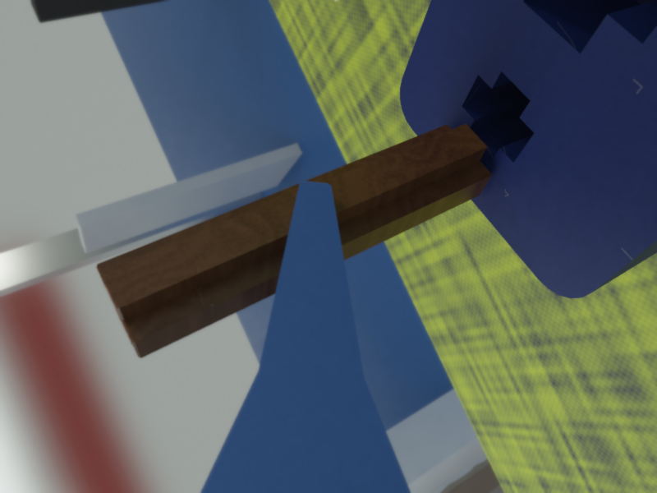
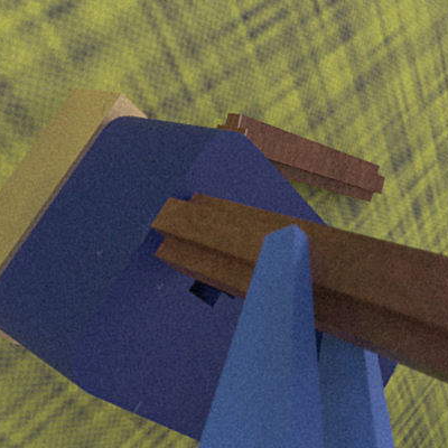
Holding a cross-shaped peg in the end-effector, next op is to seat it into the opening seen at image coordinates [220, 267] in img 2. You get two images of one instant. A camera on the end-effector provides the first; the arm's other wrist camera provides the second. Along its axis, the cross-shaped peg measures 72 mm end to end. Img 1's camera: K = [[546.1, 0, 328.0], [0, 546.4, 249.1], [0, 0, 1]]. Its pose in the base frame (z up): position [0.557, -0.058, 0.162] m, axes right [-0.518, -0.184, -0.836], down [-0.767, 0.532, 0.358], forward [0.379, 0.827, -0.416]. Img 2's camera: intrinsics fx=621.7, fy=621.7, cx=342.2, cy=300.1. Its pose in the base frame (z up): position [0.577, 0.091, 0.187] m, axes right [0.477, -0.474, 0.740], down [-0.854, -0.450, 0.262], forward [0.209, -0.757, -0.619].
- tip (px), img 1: [464, 159]
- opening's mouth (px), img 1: [495, 118]
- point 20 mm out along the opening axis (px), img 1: [412, 149]
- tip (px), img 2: [185, 232]
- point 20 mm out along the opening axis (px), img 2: [284, 291]
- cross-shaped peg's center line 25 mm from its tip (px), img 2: [266, 259]
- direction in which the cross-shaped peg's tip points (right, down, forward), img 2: [-0.71, -0.25, 0.65]
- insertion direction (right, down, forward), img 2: [-0.74, -0.26, 0.62]
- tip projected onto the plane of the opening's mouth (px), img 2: [184, 231]
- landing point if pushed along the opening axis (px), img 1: [465, 158]
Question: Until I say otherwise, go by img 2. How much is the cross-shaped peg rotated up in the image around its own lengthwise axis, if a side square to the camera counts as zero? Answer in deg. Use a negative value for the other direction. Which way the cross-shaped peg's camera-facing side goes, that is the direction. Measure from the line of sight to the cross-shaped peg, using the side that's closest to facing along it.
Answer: 17
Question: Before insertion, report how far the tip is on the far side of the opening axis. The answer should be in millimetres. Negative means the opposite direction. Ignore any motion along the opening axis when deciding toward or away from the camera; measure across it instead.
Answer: -11.6
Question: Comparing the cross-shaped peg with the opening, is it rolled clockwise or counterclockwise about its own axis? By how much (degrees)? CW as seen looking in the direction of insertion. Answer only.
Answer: 0°
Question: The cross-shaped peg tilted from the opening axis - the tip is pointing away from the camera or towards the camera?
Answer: away
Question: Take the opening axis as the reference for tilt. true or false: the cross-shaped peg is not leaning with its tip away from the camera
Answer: false
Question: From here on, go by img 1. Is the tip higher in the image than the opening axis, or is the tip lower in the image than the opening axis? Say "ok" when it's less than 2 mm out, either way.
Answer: lower
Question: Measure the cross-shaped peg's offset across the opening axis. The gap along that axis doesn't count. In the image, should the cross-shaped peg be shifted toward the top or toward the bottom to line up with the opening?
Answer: Toward the top
